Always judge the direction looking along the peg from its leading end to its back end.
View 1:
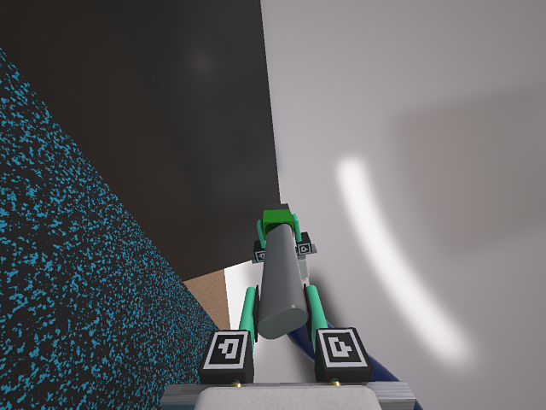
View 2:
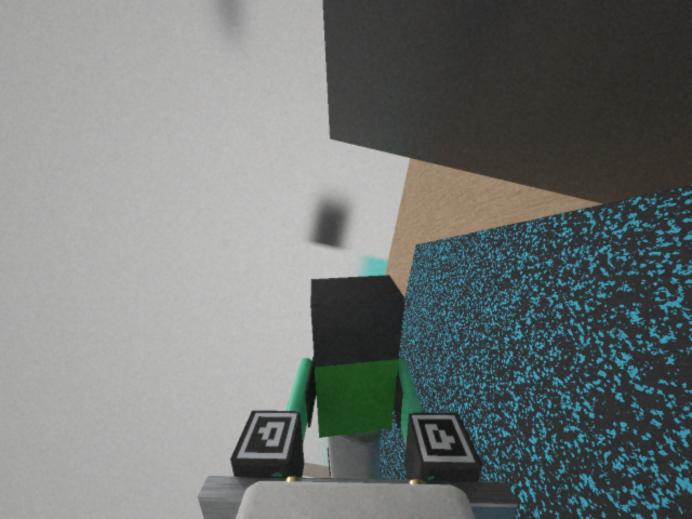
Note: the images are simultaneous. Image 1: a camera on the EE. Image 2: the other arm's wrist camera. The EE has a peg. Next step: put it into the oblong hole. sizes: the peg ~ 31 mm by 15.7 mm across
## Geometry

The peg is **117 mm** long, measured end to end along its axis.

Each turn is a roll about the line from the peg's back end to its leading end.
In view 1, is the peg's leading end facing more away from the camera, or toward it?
Away
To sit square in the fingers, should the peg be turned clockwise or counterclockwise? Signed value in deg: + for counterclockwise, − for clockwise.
31
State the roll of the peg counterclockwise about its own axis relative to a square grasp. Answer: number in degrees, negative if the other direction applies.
-31
